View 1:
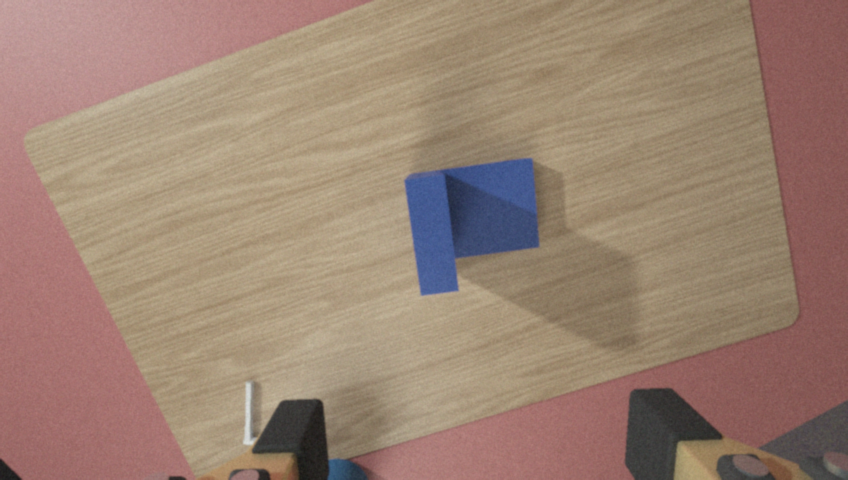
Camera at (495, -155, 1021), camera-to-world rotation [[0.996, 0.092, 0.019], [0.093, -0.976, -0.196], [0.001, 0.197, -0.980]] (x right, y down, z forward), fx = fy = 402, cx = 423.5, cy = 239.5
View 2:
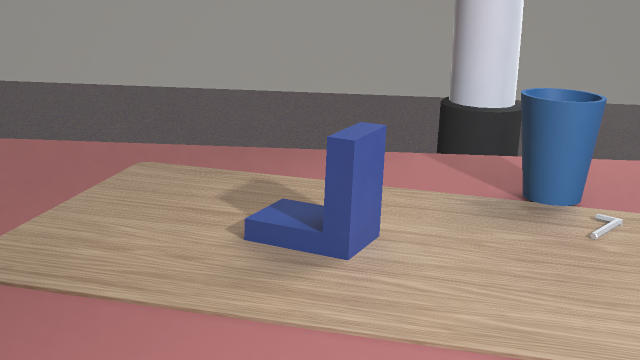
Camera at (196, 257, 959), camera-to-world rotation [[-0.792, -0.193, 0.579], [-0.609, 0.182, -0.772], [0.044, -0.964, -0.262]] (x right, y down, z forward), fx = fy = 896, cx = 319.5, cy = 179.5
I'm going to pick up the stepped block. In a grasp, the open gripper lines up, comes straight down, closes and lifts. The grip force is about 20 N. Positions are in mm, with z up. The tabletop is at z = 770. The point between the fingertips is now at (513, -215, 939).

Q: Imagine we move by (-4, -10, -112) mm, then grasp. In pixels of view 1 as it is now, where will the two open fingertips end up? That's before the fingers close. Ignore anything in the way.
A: (370, 305) and (506, 301)

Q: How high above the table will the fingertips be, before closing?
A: 57 mm

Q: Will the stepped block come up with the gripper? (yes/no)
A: no

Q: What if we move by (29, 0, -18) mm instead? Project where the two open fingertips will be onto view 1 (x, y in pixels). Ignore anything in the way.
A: (448, 400) and (697, 393)

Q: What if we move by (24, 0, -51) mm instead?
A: (428, 345) and (621, 339)

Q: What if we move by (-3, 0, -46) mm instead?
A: (351, 345) and (552, 338)
